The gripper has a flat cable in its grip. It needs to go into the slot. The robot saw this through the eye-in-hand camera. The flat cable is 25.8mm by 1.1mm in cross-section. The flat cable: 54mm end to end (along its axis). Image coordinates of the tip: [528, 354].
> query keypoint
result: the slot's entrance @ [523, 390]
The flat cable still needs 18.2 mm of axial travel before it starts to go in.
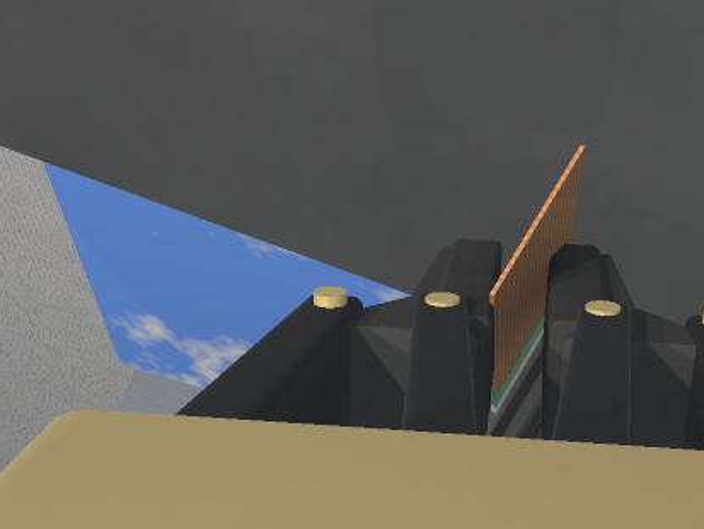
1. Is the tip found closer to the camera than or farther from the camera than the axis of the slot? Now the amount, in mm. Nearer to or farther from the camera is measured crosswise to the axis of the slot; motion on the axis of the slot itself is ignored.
0 mm
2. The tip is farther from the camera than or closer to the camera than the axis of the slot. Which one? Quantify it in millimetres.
0 mm
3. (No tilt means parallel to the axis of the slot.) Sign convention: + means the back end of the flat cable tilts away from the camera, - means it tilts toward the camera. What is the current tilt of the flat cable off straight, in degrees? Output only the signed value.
-5
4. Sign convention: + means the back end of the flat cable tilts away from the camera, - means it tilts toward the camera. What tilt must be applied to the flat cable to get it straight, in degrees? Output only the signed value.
+5
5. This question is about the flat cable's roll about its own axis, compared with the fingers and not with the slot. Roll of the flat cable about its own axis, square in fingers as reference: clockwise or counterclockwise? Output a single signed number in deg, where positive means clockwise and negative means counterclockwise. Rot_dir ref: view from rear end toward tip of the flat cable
26
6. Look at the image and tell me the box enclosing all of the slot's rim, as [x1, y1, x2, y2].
[485, 335, 559, 448]
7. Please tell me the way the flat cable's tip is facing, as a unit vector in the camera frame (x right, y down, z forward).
[0.08, 0.33, 0.94]
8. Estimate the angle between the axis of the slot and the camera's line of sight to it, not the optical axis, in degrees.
23
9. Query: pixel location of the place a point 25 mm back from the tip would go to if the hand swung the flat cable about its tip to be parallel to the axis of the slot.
[533, 290]
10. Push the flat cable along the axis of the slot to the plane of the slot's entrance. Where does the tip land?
[525, 391]
